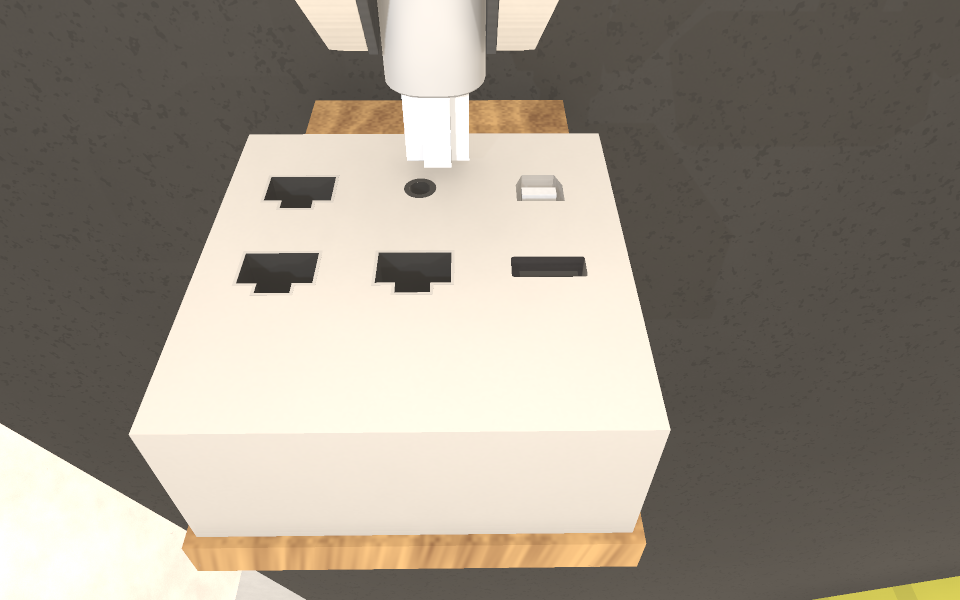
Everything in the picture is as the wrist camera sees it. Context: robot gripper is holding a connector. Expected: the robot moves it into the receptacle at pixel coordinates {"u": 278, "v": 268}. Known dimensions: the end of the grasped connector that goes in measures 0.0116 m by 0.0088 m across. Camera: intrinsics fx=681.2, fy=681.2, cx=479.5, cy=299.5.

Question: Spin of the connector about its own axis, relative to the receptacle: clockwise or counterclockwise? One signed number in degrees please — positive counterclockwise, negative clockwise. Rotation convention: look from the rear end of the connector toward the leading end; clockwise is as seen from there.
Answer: 0
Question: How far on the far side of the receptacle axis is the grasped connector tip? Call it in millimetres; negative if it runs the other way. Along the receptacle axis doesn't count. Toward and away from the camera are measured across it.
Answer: +23
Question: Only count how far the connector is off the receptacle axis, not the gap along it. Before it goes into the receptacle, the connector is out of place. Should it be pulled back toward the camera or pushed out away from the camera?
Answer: Pulled back
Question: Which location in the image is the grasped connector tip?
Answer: [438, 151]
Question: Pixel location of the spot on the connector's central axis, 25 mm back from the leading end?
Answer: [432, 21]
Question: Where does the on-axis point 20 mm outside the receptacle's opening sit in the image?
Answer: [249, 166]
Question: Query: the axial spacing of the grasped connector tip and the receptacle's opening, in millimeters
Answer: 3 mm
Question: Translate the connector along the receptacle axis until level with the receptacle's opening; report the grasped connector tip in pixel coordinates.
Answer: [439, 165]
